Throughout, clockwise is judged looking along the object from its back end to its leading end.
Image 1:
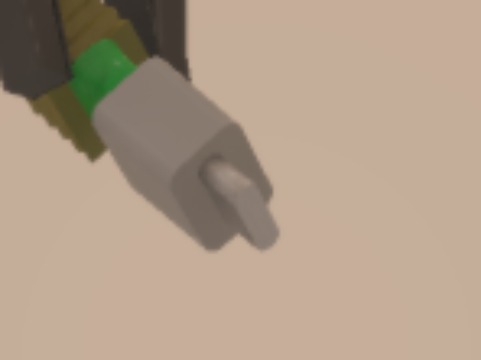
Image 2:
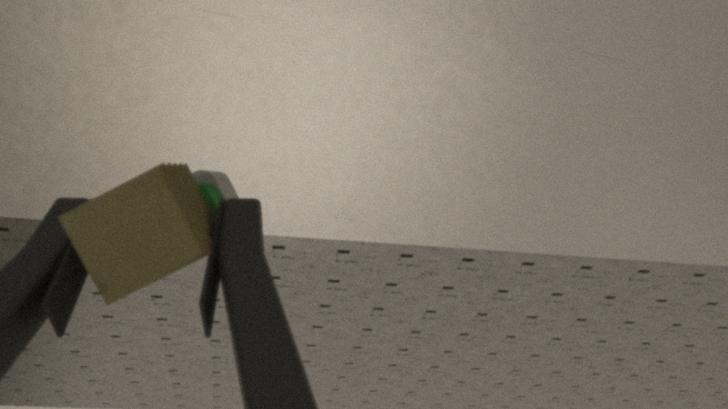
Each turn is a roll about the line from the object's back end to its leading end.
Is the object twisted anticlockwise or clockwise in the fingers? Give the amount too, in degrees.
Anticlockwise, 26.9°

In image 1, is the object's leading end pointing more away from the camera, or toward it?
Toward

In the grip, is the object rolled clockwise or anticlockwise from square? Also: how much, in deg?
Anticlockwise, 26.9°
